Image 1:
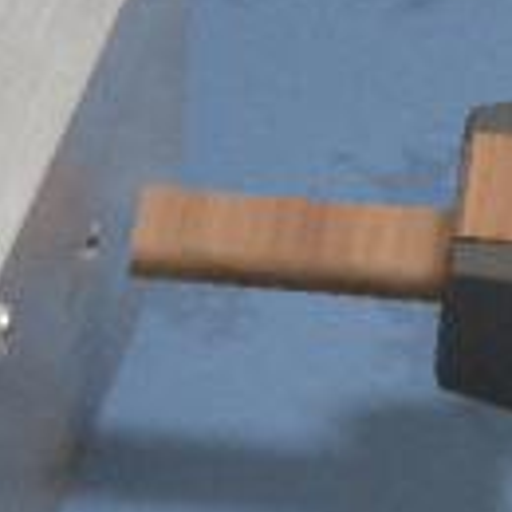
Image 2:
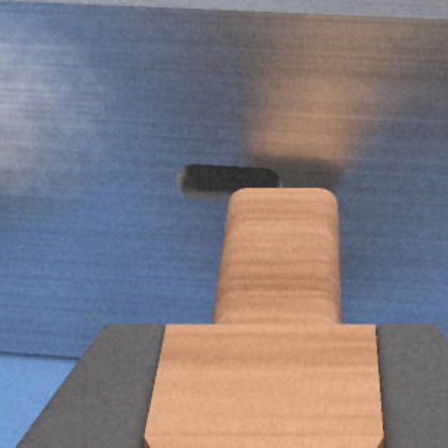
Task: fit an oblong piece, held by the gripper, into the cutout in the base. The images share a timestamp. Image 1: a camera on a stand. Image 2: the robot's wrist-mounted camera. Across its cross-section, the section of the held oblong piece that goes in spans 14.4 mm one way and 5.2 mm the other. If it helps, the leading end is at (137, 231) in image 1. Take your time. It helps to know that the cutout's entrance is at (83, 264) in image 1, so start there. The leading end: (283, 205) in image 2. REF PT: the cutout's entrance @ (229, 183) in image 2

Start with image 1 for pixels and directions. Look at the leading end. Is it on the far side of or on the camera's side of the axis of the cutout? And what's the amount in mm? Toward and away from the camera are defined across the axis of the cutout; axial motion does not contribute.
far side, 7 mm
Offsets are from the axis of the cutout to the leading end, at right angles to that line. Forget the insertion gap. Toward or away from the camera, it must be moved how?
Toward the camera
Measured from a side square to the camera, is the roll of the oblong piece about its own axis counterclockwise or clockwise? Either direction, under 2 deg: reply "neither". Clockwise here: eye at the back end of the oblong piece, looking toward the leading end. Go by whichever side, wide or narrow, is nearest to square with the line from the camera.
counterclockwise
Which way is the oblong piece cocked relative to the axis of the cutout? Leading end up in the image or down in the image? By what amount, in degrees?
down, 3.6 deg
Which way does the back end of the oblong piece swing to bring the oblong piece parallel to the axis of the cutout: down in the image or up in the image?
down
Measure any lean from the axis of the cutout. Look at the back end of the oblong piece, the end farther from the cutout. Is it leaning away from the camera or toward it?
Away
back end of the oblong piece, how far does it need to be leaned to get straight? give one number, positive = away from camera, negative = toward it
-5.0°
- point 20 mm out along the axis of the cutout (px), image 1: (257, 290)
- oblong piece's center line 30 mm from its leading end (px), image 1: (402, 252)
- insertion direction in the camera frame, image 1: [-0.94, -0.19, 0.29]
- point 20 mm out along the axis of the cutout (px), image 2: (197, 274)
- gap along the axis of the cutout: 4 mm
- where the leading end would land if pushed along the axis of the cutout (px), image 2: (287, 187)
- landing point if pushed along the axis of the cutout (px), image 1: (100, 225)
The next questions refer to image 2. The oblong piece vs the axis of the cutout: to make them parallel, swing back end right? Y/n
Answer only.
no
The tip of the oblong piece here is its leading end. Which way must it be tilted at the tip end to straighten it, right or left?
right
